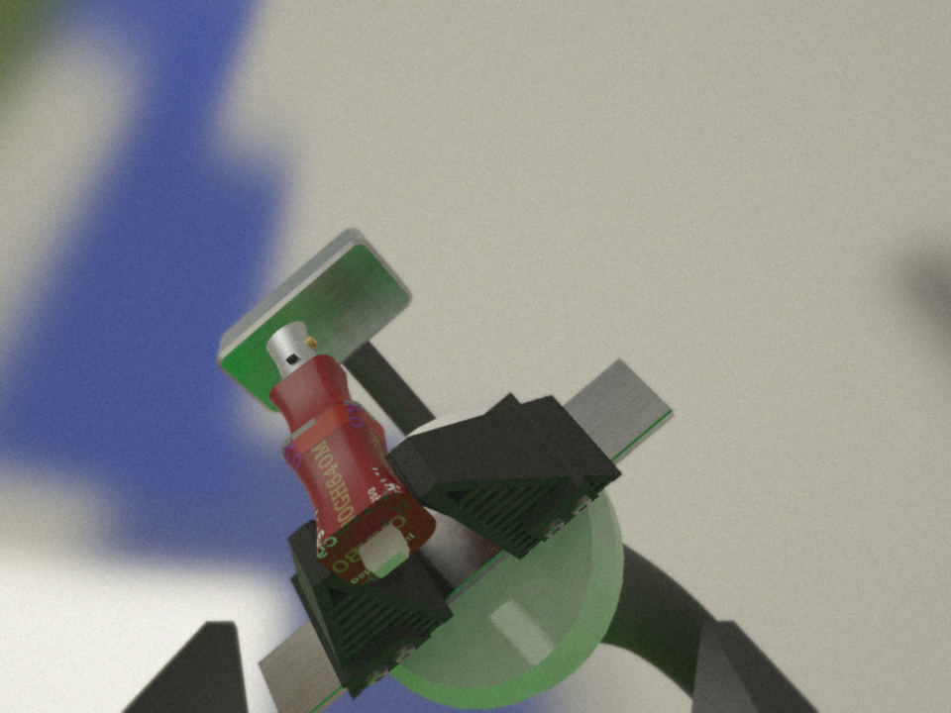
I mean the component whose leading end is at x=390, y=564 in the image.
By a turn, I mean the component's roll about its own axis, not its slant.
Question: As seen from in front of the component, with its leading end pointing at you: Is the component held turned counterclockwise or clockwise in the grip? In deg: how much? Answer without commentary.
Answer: clockwise, 5.1°
